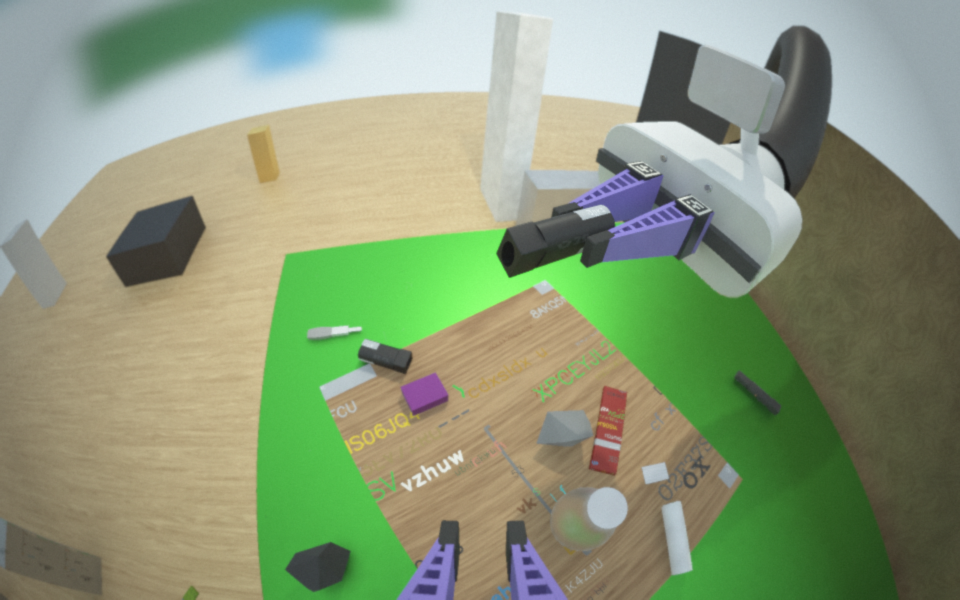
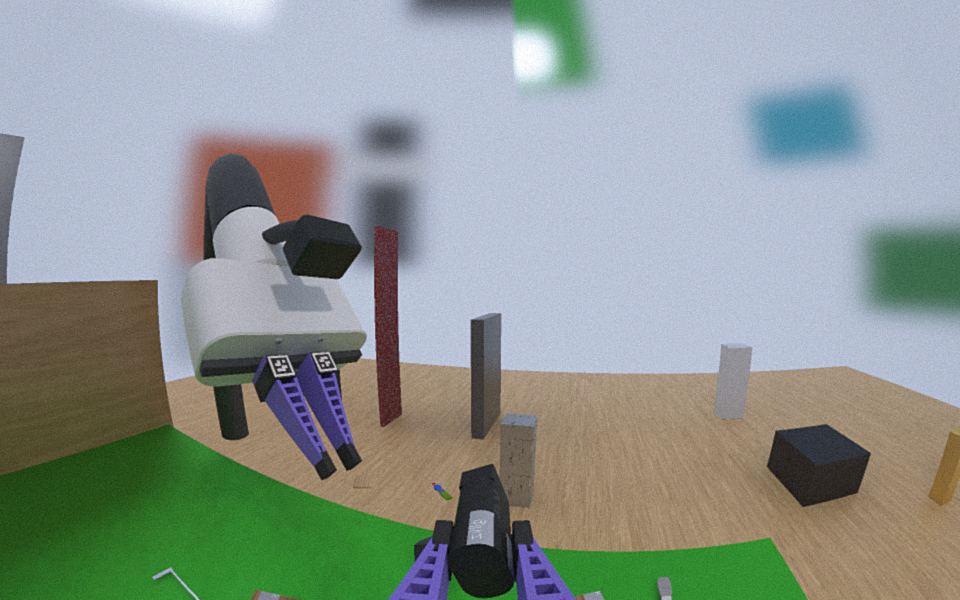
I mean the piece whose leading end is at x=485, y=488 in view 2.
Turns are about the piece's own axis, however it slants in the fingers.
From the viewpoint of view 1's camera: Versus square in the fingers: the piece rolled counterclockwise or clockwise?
Clockwise
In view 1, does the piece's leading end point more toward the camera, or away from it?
Toward
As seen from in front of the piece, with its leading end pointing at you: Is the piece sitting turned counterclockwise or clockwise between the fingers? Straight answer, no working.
Clockwise
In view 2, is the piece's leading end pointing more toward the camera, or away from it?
Away
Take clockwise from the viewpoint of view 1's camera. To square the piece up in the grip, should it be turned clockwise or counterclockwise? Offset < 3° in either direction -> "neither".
Counterclockwise
